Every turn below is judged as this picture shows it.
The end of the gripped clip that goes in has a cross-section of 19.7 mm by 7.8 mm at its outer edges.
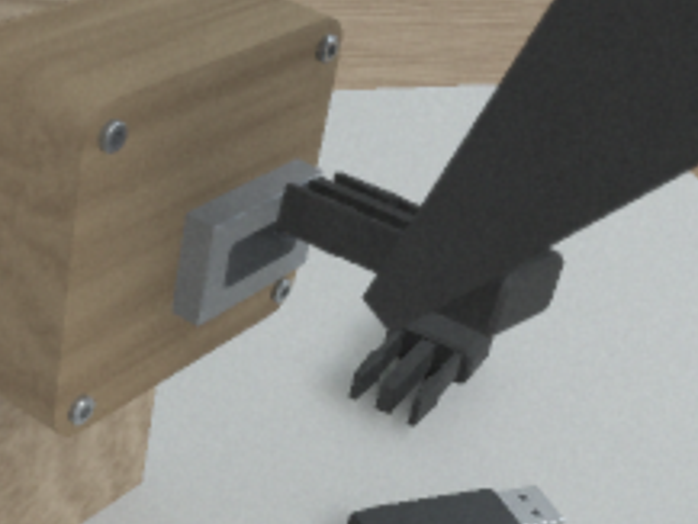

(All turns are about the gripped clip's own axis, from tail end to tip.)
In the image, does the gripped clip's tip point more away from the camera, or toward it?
away
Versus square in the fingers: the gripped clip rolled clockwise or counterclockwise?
clockwise
